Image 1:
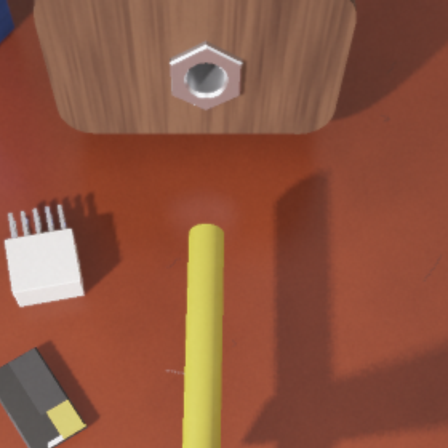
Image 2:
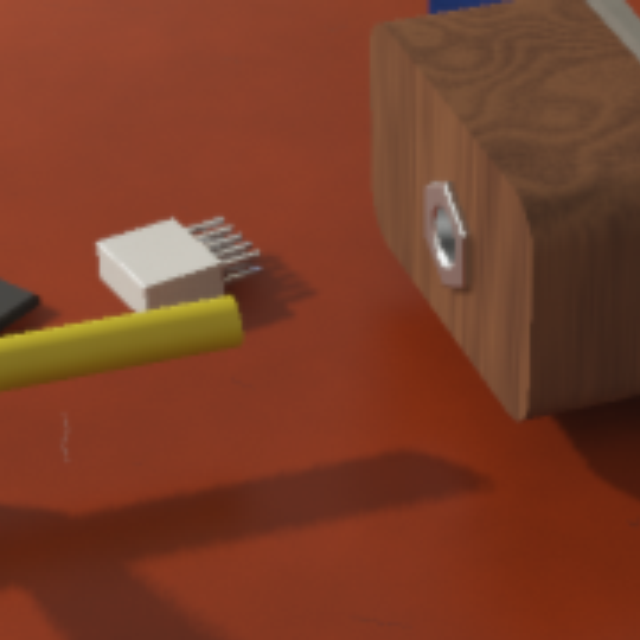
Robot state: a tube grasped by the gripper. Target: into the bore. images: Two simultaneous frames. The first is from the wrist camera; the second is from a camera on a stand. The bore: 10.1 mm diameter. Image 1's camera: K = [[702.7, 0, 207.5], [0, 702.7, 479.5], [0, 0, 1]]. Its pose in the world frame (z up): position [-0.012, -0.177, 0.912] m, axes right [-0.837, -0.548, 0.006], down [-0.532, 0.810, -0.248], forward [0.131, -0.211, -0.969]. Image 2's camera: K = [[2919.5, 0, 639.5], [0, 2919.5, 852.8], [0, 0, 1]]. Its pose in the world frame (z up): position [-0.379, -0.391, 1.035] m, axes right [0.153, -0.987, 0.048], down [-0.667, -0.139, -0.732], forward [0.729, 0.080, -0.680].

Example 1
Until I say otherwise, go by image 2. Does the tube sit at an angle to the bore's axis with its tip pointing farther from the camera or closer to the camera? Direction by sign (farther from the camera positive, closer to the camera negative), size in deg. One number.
-1
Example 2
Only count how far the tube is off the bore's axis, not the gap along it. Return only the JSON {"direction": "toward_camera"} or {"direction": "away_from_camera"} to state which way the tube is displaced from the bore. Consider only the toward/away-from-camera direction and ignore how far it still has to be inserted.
{"direction": "away_from_camera"}
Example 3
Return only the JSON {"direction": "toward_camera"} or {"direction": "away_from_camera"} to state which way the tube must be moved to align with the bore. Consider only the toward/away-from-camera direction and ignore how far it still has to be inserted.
{"direction": "toward_camera"}
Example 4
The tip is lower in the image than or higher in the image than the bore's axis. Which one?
lower
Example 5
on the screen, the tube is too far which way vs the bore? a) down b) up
a
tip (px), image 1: (206, 234)
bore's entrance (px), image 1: (206, 80)
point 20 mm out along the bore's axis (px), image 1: (206, 146)
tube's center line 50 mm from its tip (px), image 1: (202, 417)
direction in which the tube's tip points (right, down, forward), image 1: [0.02, -0.97, 0.25]
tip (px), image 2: (235, 321)
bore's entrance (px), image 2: (443, 236)
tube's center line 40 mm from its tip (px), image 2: (10, 363)
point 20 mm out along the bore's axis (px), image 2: (337, 256)
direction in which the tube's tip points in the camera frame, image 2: [0.92, -0.24, 0.32]
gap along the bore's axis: 39.3 mm
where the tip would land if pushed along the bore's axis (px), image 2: (443, 280)
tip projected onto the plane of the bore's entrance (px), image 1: (206, 106)
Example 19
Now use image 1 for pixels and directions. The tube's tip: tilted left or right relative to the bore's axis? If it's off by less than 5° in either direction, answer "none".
none
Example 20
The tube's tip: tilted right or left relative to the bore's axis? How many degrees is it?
right, 1°
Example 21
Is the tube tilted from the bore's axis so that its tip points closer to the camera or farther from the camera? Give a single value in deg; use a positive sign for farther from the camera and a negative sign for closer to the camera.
0
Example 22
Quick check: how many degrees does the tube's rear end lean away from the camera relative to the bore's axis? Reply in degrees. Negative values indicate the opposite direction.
0
